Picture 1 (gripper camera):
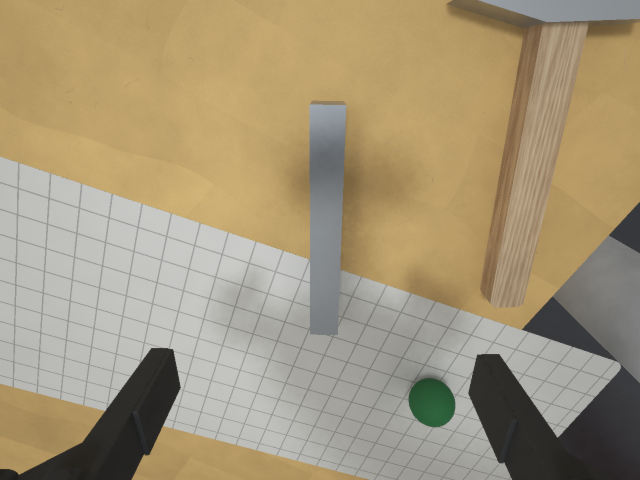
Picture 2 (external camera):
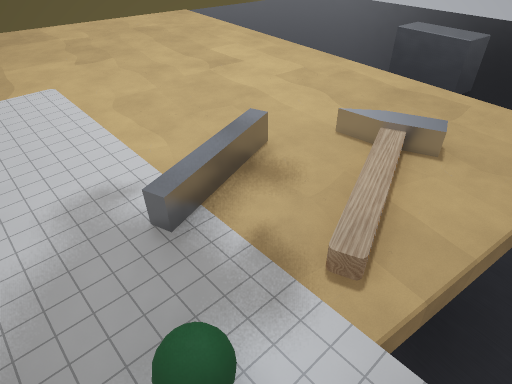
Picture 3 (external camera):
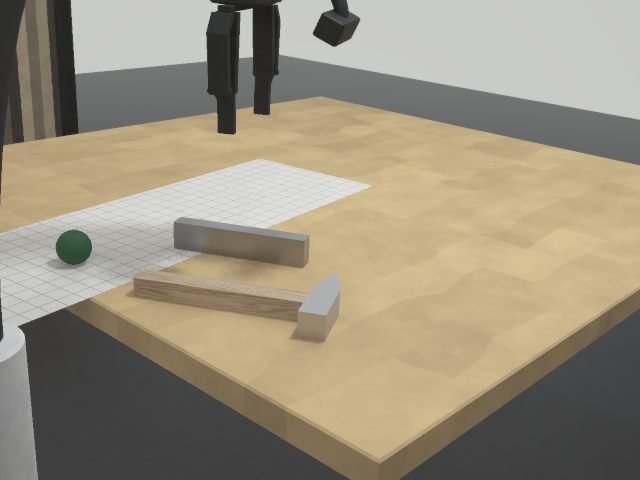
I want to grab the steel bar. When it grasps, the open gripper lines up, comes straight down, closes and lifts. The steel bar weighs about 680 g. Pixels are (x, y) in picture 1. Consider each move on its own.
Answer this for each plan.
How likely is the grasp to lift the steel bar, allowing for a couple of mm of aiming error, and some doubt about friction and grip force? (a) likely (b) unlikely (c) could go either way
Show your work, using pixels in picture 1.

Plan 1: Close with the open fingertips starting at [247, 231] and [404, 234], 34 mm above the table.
Way in: clear.
Between the pads: nothing. They close 4 mm short of it.
Answer: b

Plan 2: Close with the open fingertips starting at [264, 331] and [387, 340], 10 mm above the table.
Way in: clear.
Between the pads: nothing. They close 8 mm to the side of it.
Answer: b
